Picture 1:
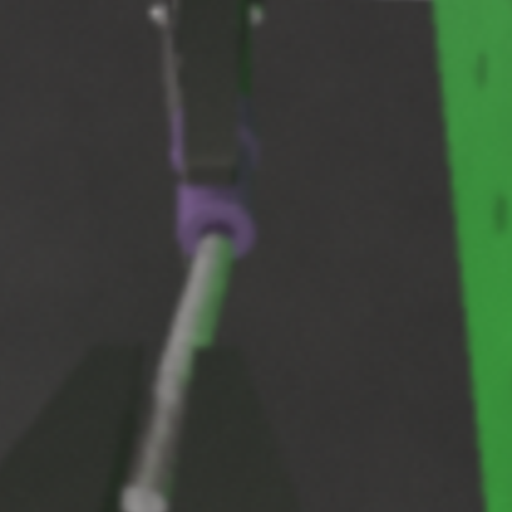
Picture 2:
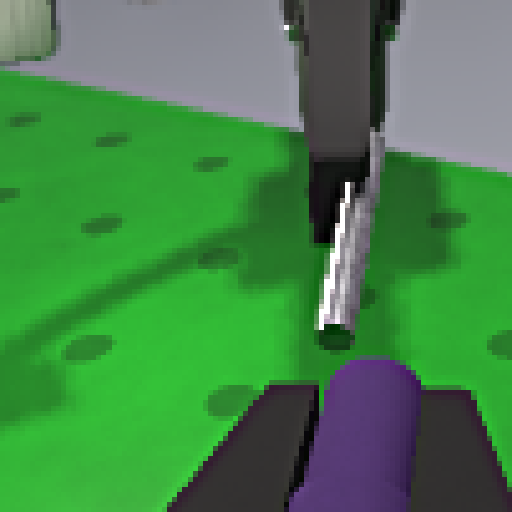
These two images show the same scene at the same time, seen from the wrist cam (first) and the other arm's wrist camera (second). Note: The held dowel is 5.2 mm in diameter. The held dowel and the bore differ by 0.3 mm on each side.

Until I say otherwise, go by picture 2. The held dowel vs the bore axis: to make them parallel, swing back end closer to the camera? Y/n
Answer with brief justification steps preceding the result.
Tip at (335, 337)
30 mm back along its center line: (361, 196)
If it were straight, that would be at (363, 227)
The difference has a component of 32.5 px closer to the camera
At about 5.64 px/mm, that's 32.5 / 5.64 = 5.8 mm
Its back end leans asin(5.8 / 30) = 11° that way, so its tip points farther from the camera
Answer: No
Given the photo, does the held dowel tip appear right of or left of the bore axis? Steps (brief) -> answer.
Tip at (335, 337), bore at (375, 396)
Gap along the axis ≈ 11.6 mm
Pushed straight in, it lands at (321, 393)
Its miss has a component of 54.3 px left
Scale that way ≈ 8.14 px/mm
Offset = 54.3 / 8.14 = 6.7 mm
Answer: Left
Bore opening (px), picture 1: (217, 235)
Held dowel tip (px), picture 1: (217, 249)
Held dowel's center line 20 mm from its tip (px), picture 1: (188, 346)
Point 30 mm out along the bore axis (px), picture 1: (220, 376)
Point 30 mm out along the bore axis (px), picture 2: (398, 268)
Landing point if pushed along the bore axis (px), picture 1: (216, 201)
